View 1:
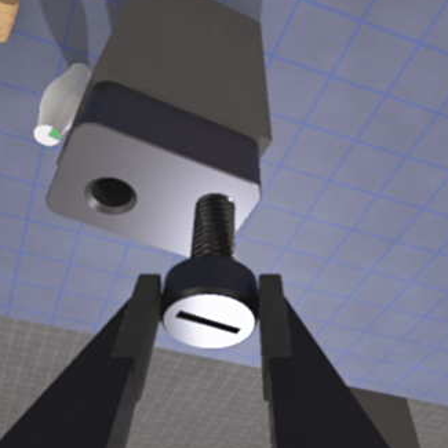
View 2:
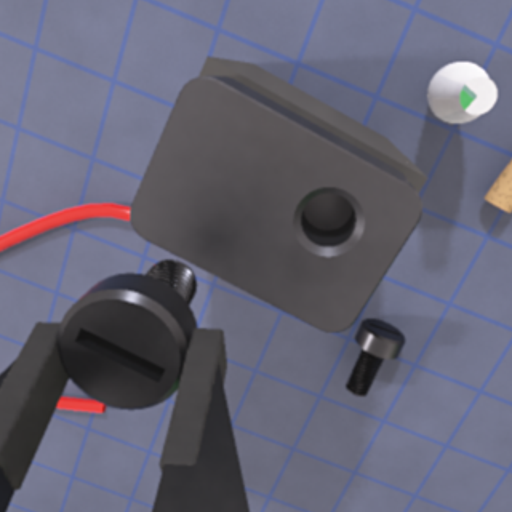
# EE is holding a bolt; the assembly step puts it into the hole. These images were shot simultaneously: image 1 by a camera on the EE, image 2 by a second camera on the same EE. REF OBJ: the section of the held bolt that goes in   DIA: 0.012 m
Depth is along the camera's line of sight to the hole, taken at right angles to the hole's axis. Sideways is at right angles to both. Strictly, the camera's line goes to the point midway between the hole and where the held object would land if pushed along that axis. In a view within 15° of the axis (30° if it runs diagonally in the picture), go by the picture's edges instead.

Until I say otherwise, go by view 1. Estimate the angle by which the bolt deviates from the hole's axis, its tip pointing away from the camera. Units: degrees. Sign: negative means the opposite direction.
-0.2
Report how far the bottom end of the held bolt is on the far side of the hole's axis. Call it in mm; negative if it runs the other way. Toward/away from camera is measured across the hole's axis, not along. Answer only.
-18.4
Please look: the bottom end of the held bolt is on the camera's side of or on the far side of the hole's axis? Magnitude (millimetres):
18.4 mm to the camera's side
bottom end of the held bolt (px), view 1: (215, 206)
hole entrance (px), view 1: (110, 196)
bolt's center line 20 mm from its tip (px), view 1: (212, 264)
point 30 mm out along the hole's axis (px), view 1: (87, 274)
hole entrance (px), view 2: (328, 222)
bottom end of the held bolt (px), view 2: (172, 282)
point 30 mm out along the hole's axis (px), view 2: (329, 260)
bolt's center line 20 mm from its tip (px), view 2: (147, 317)
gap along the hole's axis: 15.5 mm
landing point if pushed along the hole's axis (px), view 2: (187, 261)
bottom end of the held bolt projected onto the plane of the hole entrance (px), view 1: (217, 170)
